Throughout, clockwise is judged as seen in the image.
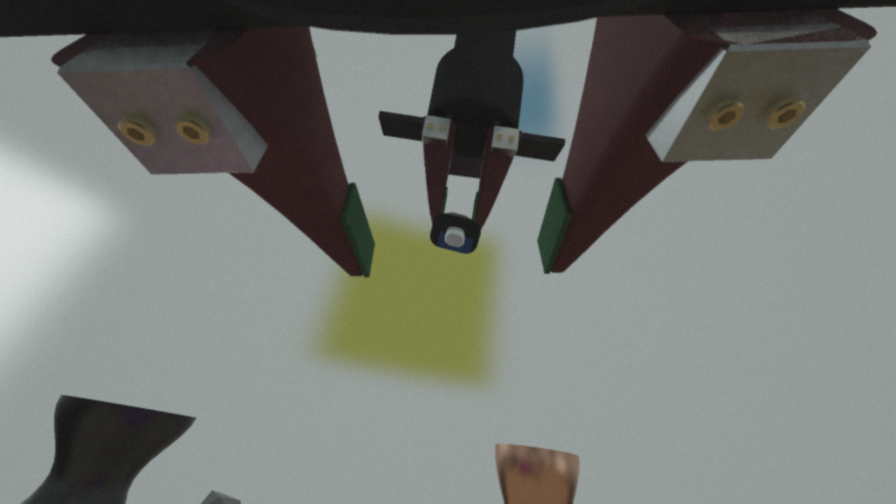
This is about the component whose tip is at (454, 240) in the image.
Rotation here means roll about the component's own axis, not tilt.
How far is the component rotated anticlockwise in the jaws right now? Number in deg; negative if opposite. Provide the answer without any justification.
-6

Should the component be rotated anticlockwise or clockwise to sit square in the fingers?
Anticlockwise
